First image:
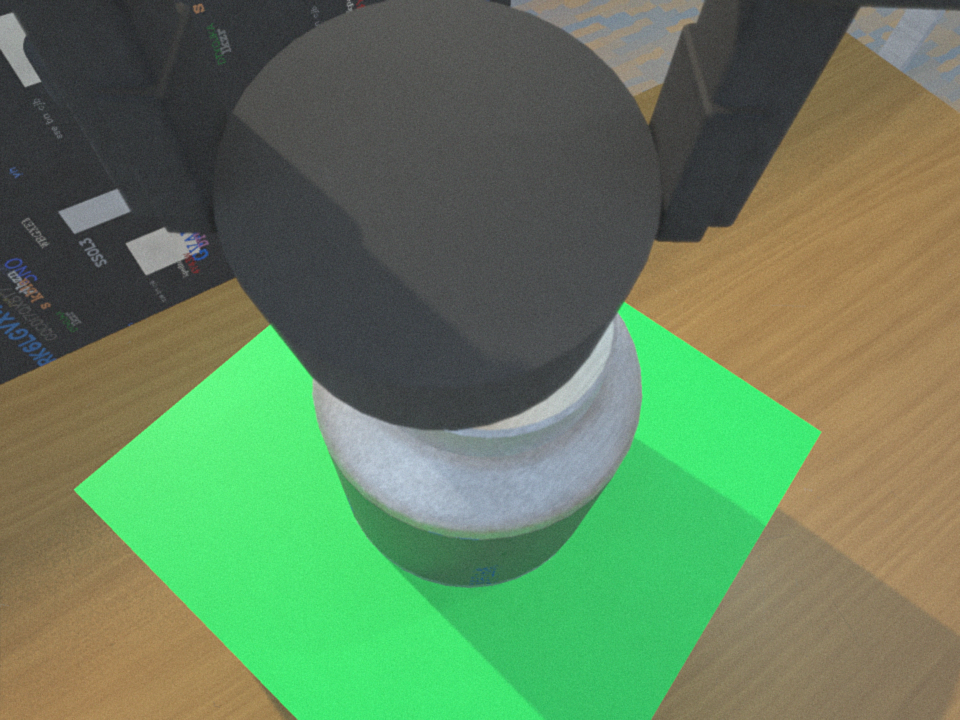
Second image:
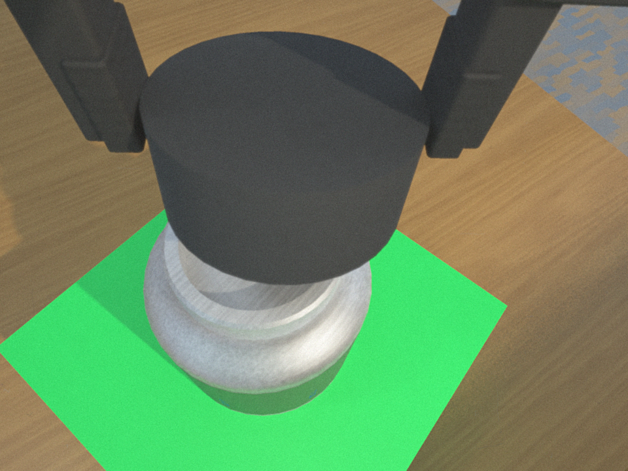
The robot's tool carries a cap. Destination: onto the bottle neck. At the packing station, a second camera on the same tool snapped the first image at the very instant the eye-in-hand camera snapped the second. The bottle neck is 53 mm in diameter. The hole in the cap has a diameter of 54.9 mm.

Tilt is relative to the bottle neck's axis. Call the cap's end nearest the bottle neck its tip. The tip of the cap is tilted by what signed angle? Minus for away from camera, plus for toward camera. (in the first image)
-12°
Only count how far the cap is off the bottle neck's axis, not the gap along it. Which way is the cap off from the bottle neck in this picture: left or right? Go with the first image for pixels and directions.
left
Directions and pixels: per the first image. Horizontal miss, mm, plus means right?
-8.3 mm
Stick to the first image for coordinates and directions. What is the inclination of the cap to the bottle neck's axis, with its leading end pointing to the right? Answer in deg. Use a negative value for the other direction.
1
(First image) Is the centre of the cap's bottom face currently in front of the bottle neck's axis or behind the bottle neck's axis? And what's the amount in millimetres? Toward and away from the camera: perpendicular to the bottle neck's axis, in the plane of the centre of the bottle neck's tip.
In front, 3.7 mm
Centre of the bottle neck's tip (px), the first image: (486, 311)
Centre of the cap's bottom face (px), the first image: (444, 261)
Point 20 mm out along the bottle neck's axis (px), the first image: (493, 247)
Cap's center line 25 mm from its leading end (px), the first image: (440, 178)
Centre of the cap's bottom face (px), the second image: (285, 189)
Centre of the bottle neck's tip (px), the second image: (255, 238)
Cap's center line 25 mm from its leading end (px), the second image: (288, 101)
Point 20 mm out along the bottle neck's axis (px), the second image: (250, 199)
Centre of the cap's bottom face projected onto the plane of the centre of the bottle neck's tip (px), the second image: (285, 229)
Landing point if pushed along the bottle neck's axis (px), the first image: (443, 324)
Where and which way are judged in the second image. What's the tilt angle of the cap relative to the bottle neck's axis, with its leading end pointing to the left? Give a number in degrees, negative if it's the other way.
3
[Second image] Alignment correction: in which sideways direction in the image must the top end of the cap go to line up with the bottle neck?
Left
